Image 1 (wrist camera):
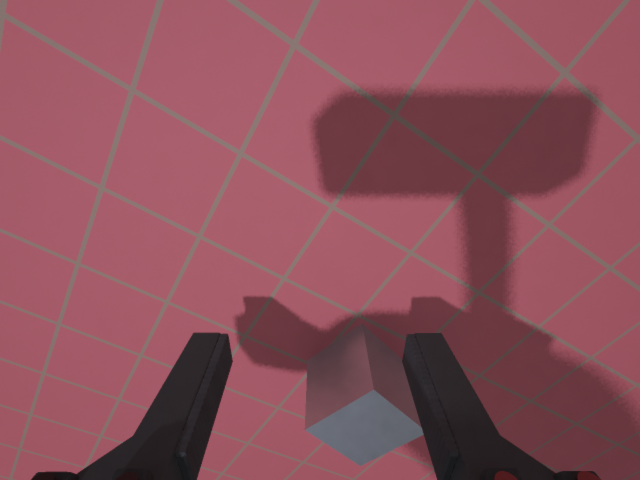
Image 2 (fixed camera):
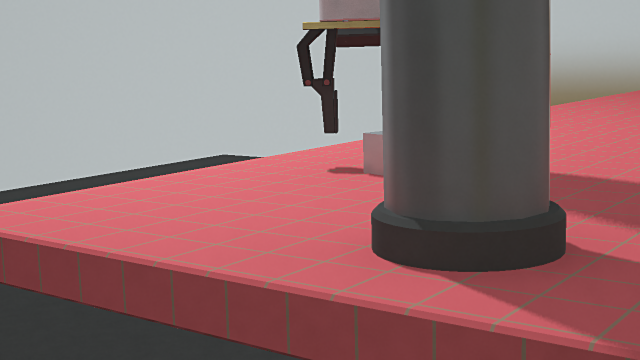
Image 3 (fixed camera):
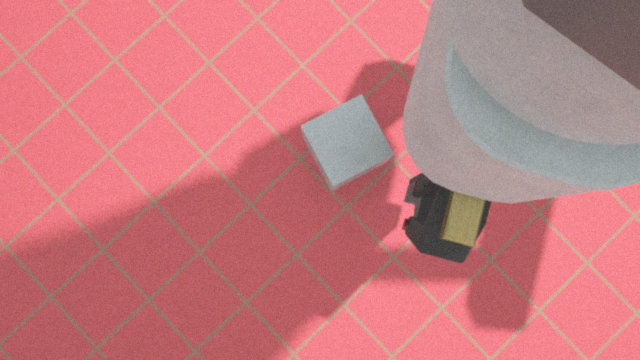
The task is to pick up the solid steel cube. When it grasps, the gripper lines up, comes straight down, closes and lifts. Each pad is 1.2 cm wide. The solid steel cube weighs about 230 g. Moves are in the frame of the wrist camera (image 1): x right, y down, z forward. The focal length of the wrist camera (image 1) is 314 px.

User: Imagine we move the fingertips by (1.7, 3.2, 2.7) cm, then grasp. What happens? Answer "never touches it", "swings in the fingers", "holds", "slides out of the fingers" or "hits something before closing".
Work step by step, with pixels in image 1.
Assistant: Open fingertips: (293, 405) and (428, 405)
Their height above the table: 1.9 cm
Way in: clear.
The fingers overlap it by 1.2 cm from their tips.
Width at the pads: 4.3 cm
Once gripped, the pads press on it head-on.
Weight: about 230 g
Center of mass: (361, 392), 0.3 cm horizontally from the middle of where it's gripped
The pads can hold that.
Answer: holds

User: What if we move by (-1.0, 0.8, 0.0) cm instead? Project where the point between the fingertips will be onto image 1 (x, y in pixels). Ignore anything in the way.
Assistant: (283, 371)
